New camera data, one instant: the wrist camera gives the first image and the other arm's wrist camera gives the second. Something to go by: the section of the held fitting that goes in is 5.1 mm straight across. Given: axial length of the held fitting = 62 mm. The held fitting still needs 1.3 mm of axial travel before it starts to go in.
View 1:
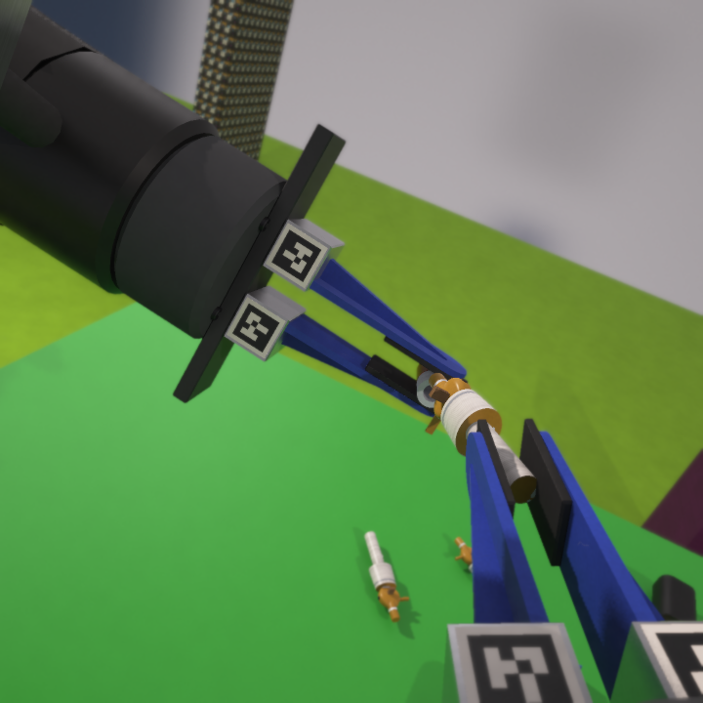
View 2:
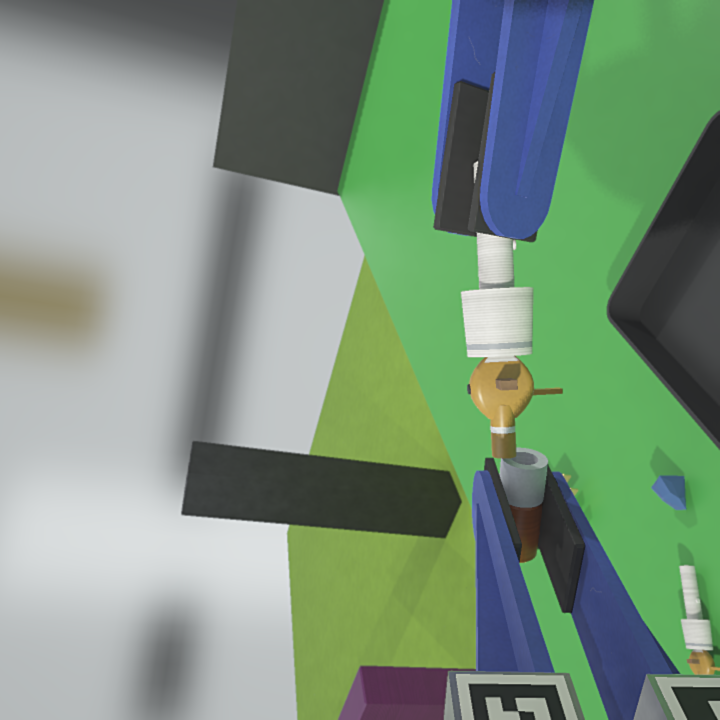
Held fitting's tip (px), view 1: (436, 380)
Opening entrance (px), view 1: (432, 393)
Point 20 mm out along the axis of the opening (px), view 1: (434, 416)
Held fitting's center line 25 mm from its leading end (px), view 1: (464, 415)
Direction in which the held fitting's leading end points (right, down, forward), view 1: [-0.19, -0.35, 0.92]
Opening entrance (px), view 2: (524, 458)
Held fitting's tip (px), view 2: (504, 456)
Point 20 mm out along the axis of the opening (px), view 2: (533, 371)
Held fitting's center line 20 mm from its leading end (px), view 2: (500, 362)
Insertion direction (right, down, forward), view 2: [0.00, 0.94, 0.33]
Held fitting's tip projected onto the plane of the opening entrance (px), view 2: (503, 461)
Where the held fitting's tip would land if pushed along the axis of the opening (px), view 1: (436, 378)

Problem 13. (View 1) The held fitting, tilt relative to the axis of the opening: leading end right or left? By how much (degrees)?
Left, 15 degrees

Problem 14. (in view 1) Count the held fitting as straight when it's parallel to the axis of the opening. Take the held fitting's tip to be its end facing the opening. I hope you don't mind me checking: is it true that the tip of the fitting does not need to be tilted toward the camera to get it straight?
Yes

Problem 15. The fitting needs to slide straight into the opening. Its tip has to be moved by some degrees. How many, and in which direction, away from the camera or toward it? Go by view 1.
8 degrees, away from the camera.

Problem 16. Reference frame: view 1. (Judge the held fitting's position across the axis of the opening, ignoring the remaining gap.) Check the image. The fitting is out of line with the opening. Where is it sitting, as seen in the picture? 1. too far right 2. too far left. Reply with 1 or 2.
1

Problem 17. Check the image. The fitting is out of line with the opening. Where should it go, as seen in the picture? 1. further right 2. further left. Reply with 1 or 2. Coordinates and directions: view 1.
2

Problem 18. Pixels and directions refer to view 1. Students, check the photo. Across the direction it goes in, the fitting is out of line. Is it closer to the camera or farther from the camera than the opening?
Closer

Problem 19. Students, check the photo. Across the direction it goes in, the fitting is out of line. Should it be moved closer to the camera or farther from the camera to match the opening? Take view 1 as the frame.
Farther
